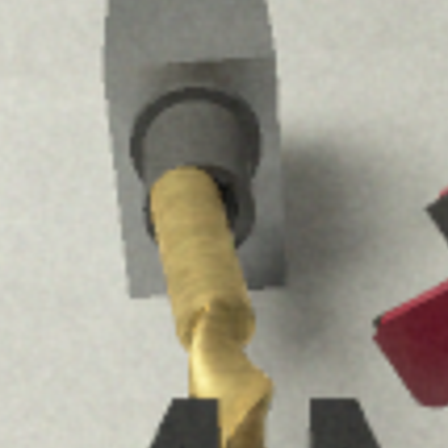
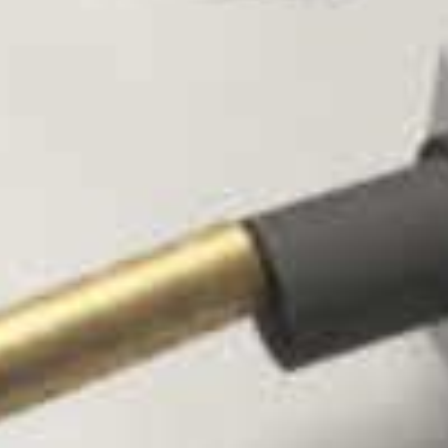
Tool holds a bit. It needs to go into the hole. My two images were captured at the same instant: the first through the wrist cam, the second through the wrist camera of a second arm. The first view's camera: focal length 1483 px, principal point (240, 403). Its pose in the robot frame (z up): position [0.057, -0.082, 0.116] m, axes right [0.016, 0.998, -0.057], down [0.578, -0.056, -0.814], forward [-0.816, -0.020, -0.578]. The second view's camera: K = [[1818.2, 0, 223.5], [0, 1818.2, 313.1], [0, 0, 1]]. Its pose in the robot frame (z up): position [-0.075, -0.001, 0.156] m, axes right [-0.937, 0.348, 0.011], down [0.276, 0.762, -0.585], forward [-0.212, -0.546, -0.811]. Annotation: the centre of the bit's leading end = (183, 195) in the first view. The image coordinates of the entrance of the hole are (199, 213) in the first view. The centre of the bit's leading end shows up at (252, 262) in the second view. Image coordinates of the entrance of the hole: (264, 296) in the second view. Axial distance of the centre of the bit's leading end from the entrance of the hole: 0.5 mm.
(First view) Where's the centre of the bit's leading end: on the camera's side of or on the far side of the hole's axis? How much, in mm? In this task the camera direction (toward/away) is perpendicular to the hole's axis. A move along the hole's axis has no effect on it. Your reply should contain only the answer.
Camera's side, 2.9 mm

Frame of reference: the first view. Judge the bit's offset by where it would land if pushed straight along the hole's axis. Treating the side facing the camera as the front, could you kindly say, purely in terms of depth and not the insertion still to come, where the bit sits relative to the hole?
In front of it

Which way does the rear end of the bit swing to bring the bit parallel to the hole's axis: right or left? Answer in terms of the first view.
Left

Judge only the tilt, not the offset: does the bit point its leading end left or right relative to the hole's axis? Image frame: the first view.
Left
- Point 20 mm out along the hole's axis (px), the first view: (203, 292)
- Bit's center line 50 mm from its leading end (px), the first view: (238, 418)
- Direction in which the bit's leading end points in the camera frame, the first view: [-0.14, -0.56, 0.81]
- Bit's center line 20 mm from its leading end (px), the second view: (46, 346)
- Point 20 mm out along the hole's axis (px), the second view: (52, 364)
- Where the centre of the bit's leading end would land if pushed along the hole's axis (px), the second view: (257, 260)
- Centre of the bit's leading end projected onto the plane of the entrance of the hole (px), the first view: (183, 194)

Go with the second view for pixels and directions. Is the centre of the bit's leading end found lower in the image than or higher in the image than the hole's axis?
Higher

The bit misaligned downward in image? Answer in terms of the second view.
No
